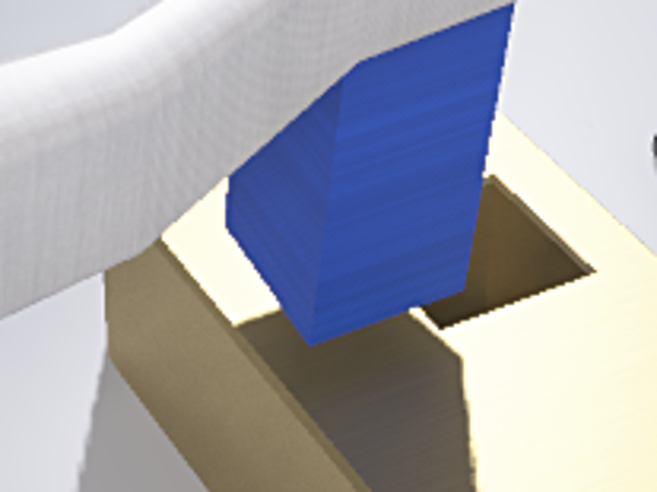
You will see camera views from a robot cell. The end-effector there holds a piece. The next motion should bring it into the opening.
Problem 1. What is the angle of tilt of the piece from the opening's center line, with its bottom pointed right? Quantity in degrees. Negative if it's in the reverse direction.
-4.8
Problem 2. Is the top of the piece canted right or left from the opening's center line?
right
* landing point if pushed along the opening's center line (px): [341, 301]
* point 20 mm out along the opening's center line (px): [473, 141]
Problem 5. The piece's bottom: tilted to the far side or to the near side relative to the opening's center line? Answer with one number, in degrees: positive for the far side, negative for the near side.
+7.4
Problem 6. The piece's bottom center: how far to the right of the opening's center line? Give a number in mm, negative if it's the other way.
-18.4
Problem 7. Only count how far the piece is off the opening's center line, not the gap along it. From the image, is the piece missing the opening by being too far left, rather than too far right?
Yes
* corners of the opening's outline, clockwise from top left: [349, 227], [492, 177], [590, 271], [441, 325]
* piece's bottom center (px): [342, 257]
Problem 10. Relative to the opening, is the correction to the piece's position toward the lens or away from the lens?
Away from the lens
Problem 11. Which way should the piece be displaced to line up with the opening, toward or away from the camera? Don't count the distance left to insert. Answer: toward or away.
away
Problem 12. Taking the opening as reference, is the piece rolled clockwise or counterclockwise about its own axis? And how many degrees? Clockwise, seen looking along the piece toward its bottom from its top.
0.0°
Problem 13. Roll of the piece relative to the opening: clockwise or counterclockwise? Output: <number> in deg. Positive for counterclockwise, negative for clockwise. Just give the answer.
0.0
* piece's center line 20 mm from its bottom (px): [355, 158]
